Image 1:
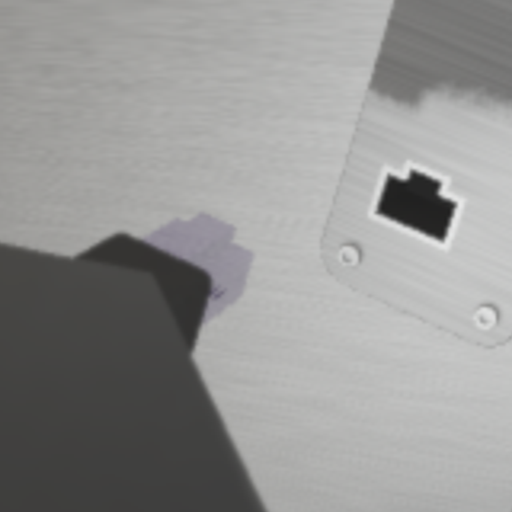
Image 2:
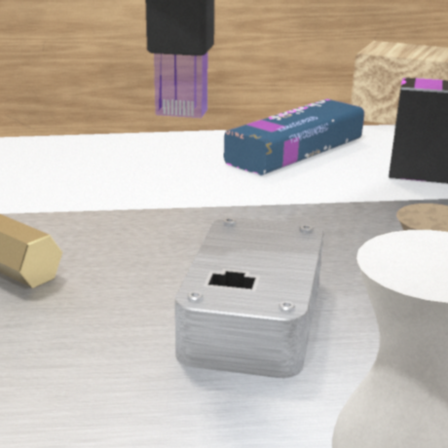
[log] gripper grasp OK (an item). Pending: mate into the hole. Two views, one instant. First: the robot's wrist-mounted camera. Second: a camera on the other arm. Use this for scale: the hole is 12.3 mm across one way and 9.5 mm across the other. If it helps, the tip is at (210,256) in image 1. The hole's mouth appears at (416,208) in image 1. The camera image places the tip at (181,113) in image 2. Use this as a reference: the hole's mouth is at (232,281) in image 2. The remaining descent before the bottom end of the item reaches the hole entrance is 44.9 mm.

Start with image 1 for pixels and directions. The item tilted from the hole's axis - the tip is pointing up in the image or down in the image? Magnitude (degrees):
0°
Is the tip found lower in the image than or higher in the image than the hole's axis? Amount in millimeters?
higher, 3.7 mm
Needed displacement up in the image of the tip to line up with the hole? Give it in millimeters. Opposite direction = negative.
-3.7
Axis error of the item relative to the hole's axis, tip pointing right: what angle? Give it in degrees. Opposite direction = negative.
0
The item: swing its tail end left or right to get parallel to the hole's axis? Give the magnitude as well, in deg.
0°
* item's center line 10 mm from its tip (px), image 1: (174,280)
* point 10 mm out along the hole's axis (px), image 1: (395,225)
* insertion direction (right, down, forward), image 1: [0.50, -0.28, 0.82]
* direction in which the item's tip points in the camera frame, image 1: [0.50, -0.28, 0.82]
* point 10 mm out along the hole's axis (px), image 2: (233,248)
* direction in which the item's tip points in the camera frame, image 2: [0.00, 0.84, 0.54]
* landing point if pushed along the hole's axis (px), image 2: (182,275)
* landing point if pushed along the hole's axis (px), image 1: (337,172)
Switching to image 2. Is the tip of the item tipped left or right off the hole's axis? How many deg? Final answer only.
0°
